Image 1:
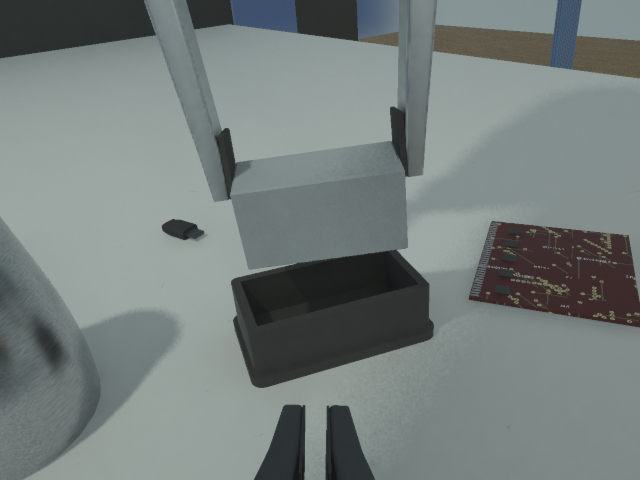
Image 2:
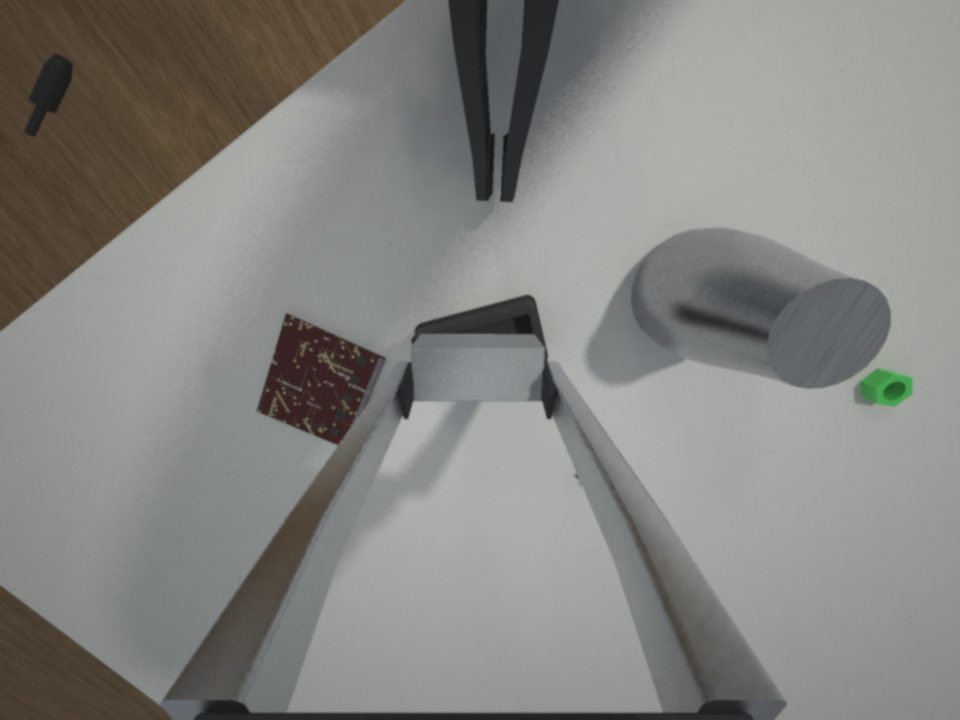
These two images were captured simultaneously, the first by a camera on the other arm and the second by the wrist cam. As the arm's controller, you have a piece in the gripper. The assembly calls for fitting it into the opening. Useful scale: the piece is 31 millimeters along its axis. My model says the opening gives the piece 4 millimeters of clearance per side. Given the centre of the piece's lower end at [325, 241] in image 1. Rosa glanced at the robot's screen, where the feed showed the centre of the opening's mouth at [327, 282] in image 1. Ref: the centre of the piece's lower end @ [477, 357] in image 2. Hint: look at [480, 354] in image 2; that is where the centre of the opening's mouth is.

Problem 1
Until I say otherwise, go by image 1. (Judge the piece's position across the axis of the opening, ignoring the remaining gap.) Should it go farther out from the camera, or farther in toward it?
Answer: Farther out from the camera, 6.0 mm.
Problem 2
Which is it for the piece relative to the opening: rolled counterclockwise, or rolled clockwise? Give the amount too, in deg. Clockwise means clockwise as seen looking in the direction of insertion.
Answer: clockwise, 16°
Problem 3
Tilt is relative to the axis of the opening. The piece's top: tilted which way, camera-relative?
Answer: Toward the camera.
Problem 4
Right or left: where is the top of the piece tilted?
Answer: left
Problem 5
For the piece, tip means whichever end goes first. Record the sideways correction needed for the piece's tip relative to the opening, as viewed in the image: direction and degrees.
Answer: Left, 3°
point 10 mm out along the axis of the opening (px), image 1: [325, 260]
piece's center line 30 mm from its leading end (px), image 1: [315, 166]
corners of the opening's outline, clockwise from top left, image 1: [240, 281], [384, 247], [419, 284], [257, 326]
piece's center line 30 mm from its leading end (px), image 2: [477, 375]
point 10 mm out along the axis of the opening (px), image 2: [479, 360]
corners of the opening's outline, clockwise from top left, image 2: [418, 342], [529, 313], [542, 366], [435, 392]
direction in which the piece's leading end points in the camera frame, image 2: [-0.01, -0.26, 0.97]
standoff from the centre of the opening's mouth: 21.7 mm
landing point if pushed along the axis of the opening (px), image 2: [479, 344]
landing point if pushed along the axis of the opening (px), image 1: [330, 291]
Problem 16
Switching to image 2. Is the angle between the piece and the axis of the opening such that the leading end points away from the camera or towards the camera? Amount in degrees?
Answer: away, 5°
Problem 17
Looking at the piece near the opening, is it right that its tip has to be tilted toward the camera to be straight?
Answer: Yes
